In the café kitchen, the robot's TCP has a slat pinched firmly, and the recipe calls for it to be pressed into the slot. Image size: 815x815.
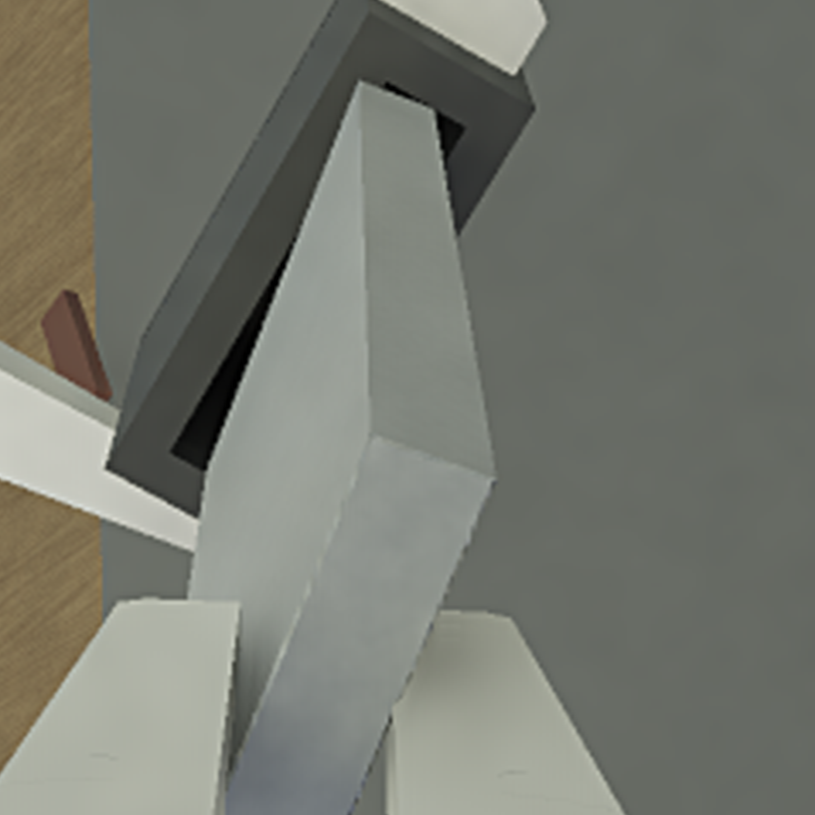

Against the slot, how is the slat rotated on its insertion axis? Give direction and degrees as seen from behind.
Anticlockwise 9°

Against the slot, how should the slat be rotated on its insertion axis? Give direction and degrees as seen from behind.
Clockwise 9°

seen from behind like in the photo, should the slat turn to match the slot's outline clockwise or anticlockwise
clockwise

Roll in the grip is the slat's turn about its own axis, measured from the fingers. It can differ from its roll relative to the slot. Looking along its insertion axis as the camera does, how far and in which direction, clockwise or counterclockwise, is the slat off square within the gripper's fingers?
It's 19° clockwise off square in the fingers.

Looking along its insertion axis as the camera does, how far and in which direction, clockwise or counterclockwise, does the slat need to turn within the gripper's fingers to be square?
It needs to turn 19° counterclockwise in the fingers.
